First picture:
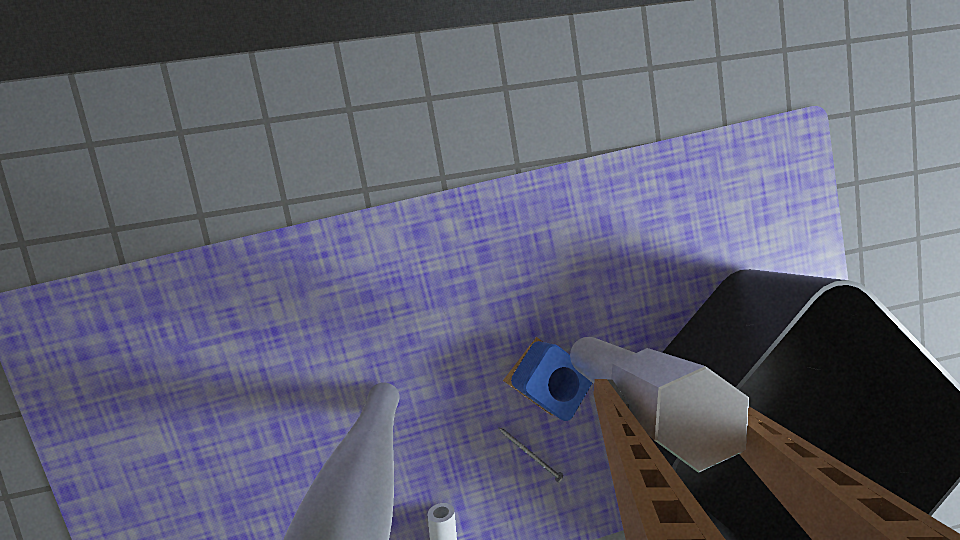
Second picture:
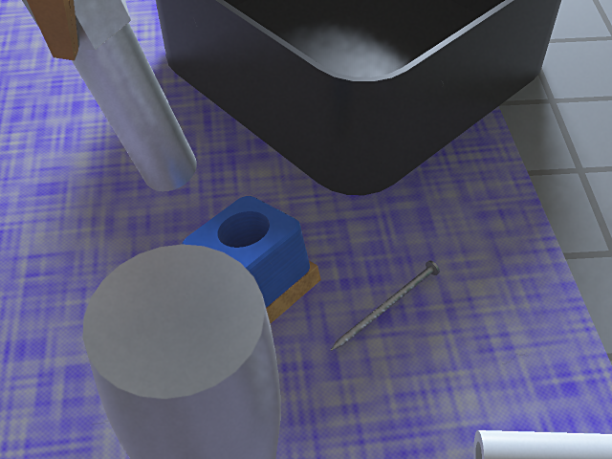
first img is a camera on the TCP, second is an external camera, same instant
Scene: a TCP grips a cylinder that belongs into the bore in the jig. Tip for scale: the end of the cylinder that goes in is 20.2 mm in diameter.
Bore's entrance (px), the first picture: (563, 384)
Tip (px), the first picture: (589, 355)
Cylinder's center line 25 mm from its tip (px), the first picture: (603, 364)
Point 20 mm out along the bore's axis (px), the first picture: (580, 391)
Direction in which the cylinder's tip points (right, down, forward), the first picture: [0.01, 0.07, 1.00]
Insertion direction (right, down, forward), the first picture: [-0.25, 0.09, 0.96]
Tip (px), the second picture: (170, 168)
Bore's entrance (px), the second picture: (243, 228)
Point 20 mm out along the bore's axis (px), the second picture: (231, 188)
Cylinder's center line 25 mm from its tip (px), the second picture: (145, 124)
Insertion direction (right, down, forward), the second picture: [0.17, 0.74, 0.65]
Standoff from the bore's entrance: 31 mm
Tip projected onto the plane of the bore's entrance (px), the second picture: (192, 230)
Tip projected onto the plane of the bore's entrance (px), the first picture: (562, 349)

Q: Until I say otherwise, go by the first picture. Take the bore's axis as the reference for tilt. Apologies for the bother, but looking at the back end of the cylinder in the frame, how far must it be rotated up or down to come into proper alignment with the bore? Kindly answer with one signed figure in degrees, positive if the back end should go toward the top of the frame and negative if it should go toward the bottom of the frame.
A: +6°

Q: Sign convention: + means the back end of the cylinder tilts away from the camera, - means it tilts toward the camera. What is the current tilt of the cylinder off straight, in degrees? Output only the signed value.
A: -14

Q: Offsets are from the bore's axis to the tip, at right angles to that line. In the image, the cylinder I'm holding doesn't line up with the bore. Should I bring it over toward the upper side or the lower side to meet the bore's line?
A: lower

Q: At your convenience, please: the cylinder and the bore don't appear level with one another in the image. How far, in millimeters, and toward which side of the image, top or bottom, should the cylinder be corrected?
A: Toward the bottom, 20 mm

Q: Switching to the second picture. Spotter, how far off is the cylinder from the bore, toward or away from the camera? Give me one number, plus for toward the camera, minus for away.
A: -9 mm

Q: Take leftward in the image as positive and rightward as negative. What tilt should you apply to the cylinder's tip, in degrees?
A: 5°
